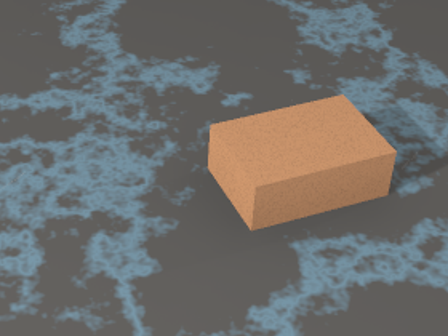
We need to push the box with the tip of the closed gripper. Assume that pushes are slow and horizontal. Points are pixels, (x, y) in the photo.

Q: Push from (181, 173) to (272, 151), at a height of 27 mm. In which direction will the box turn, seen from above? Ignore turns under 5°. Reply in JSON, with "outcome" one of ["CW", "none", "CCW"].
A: {"outcome": "none"}
